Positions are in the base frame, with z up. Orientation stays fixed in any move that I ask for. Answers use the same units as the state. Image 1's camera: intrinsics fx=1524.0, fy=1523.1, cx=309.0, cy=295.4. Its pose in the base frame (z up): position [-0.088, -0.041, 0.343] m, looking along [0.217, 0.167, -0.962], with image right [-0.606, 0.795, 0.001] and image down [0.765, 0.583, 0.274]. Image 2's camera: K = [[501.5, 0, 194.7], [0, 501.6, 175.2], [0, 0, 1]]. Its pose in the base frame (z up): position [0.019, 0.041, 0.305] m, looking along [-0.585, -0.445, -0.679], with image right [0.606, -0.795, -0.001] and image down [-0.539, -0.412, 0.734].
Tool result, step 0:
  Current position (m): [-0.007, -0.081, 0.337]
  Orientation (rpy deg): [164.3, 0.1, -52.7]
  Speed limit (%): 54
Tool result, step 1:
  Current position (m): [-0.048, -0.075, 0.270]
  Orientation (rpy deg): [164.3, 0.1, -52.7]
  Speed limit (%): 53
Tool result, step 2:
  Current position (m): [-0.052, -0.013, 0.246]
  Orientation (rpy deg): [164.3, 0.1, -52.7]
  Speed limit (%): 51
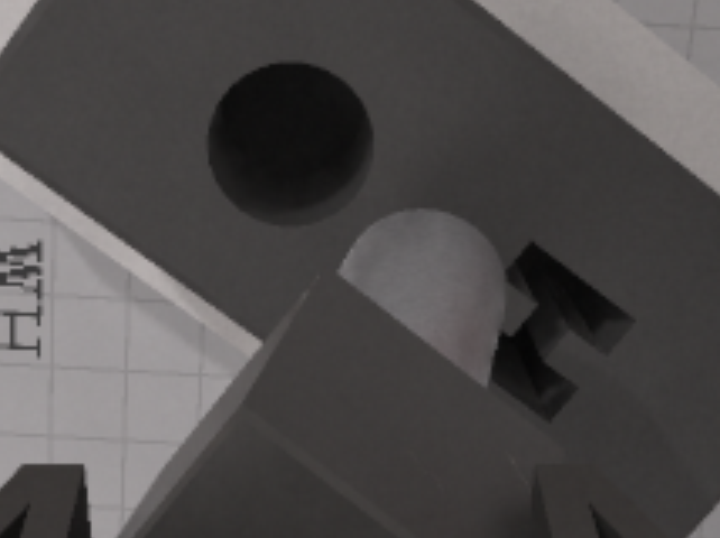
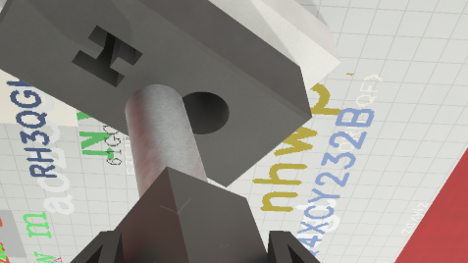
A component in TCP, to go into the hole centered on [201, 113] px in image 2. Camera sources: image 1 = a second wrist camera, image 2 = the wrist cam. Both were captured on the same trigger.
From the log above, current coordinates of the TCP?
[-0.052, -0.013, 0.246]
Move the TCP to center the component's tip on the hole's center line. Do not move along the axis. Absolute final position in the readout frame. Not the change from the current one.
[-0.053, -0.032, 0.246]
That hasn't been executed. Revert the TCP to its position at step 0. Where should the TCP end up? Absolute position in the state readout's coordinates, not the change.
[-0.007, -0.081, 0.337]
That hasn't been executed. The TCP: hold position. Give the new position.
[-0.052, -0.013, 0.246]
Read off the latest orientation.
[164.3, 0.1, -52.7]
